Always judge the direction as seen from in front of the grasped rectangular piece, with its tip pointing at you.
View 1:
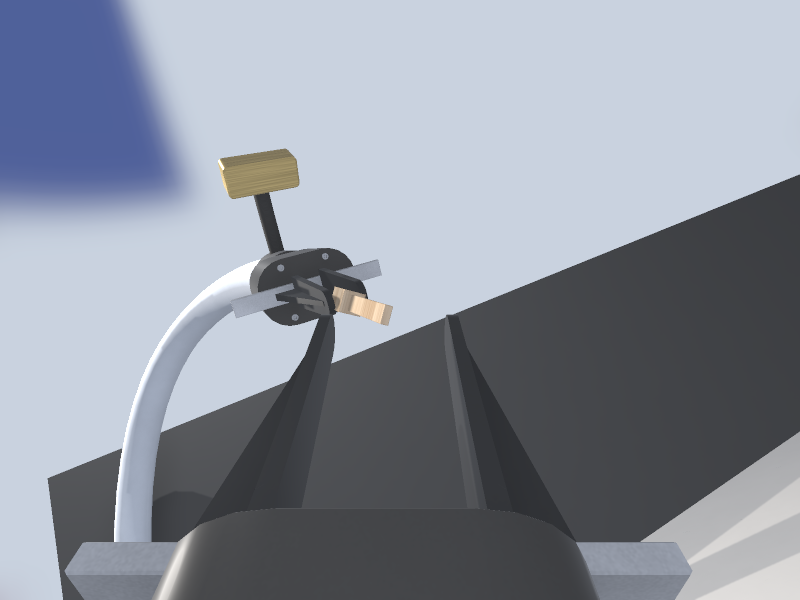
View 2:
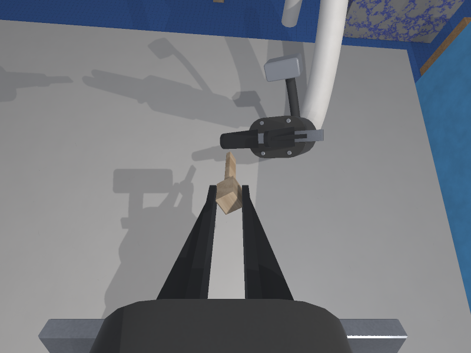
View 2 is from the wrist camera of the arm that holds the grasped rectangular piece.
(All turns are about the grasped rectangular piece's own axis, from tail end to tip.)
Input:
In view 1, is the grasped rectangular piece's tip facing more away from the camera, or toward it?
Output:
Toward

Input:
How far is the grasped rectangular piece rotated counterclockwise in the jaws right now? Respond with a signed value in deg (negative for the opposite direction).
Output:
-30
